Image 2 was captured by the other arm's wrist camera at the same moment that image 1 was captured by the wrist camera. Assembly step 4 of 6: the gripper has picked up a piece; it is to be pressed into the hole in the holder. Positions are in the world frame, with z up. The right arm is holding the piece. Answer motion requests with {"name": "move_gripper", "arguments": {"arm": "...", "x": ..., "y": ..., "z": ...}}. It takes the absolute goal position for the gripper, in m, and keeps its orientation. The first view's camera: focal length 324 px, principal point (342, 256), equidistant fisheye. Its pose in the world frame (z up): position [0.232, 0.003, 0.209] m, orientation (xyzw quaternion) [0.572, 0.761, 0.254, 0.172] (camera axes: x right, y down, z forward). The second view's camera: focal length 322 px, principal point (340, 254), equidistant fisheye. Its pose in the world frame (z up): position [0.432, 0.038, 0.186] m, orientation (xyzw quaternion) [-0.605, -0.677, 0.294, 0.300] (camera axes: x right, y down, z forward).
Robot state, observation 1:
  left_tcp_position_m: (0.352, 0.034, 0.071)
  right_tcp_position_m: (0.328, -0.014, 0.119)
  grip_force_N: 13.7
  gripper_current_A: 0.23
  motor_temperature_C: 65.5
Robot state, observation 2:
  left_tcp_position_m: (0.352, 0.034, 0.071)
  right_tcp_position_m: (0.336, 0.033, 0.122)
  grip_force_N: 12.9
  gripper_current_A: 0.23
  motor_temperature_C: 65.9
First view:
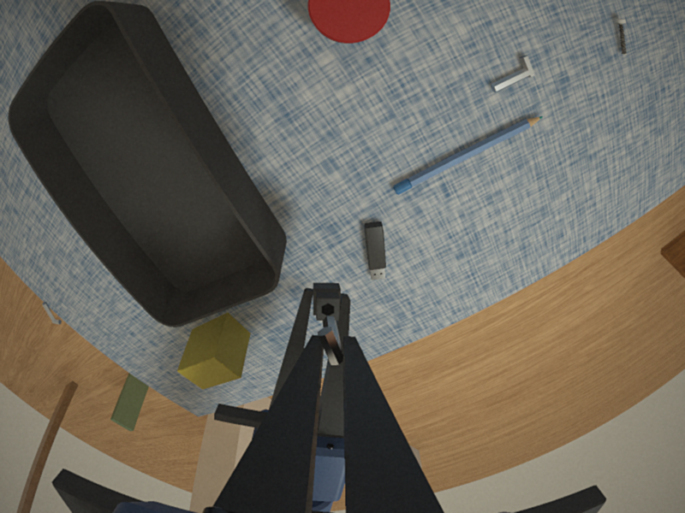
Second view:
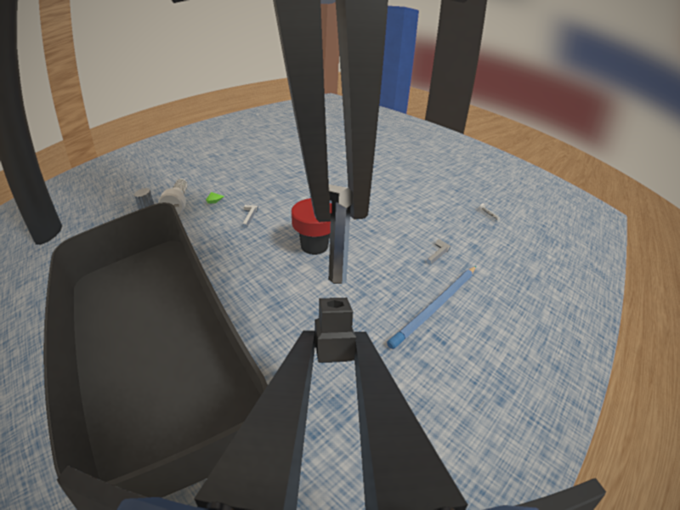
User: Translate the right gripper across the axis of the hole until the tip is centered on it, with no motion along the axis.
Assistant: {"name": "move_gripper", "arguments": {"arm": "right", "x": 0.334, "y": 0.032, "z": 0.121}}
